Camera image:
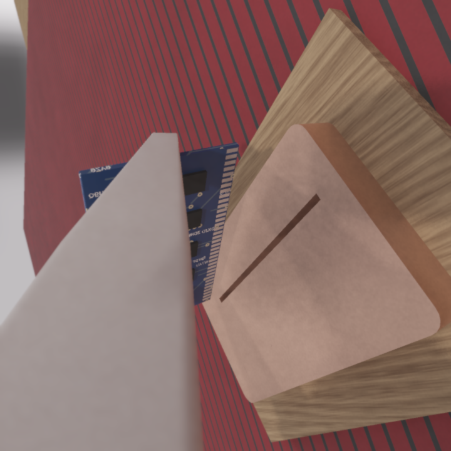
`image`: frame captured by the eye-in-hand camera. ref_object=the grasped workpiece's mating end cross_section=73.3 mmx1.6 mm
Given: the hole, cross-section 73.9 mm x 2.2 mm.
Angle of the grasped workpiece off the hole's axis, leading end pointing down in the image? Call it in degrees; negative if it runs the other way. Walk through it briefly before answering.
Leading end at (221, 236)
10 mm back along its center line: (195, 244)
If it were straight, that would be at (196, 242)
The difference has a component of 1.3 px down in the image
At about 3.0 px/mm, that's 1.3 / 3.0 = 0.4 mm
Its tail end leans asin(0.4 / 10) = 2° that way, so its leading end points up in the image
Final answer: -2
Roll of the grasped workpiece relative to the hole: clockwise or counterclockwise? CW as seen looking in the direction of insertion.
Counterclockwise
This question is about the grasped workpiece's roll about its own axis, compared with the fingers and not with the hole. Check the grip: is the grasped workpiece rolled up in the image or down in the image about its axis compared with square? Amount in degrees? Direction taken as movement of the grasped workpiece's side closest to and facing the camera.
9° down
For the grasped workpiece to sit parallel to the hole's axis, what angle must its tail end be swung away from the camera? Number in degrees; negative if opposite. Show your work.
If it were straight, the grasped workpiece would be seen about 58° from end-on
It's seen about 65° from end-on
Its tail end leans 65 - 58 = 7° farther from the camera, so its leading end points closer to the camera
Final answer: -7
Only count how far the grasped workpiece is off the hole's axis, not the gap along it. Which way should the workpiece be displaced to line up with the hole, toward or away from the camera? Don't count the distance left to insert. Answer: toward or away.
toward
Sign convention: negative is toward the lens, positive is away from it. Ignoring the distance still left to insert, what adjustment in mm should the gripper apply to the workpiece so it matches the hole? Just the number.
-4.1
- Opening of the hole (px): (258, 260)
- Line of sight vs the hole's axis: 54°
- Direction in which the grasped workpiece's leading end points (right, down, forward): [0.86, -0.26, 0.44]
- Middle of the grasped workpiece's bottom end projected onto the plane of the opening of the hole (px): (242, 230)
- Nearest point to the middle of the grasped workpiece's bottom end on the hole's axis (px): (236, 267)
